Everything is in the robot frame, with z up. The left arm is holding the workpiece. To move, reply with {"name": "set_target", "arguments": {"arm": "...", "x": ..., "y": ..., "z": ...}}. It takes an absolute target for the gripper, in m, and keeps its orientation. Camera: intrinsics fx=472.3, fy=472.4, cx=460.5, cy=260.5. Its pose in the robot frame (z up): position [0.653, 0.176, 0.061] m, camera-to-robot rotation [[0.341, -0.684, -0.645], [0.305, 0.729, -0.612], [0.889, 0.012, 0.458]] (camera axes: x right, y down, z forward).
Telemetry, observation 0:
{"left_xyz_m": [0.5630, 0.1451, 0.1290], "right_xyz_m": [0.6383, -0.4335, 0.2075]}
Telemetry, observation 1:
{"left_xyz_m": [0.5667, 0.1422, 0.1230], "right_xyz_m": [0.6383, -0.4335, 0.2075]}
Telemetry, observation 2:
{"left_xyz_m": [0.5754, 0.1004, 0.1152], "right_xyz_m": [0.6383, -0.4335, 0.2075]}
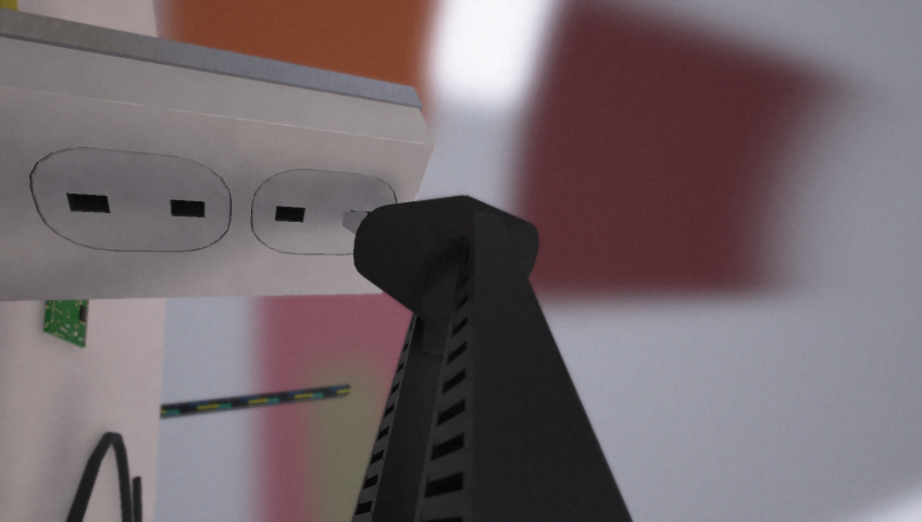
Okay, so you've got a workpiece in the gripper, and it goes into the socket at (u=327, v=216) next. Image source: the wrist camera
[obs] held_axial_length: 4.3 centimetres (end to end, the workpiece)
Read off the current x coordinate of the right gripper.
0.6383
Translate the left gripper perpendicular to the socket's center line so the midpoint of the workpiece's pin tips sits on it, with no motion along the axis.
{"name": "set_target", "arguments": {"arm": "left", "x": 0.5654, "y": 0.1004, "z": 0.1013}}
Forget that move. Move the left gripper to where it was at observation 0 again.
{"name": "set_target", "arguments": {"arm": "left", "x": 0.5630, "y": 0.1451, "z": 0.1290}}
